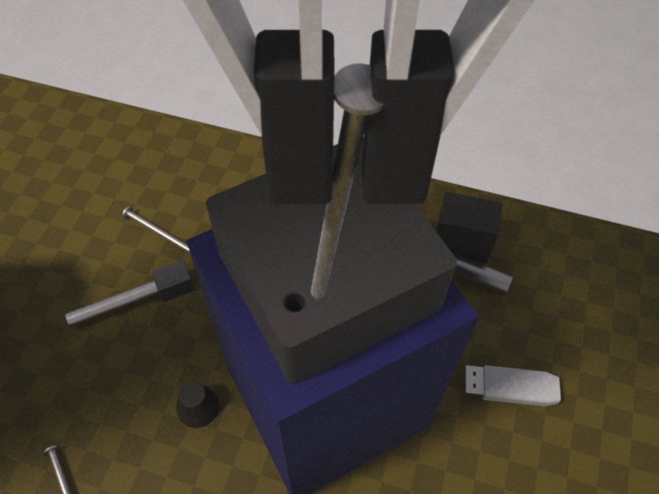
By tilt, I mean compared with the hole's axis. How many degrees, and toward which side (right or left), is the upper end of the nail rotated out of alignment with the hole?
4° to the right
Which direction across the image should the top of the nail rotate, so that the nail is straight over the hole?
Left
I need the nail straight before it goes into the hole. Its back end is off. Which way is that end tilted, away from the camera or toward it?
Toward the camera.
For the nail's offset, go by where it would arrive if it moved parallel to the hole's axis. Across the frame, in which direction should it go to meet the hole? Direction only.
left
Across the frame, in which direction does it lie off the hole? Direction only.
right
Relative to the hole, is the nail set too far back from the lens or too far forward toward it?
Too far forward toward the lens, 15 mm.
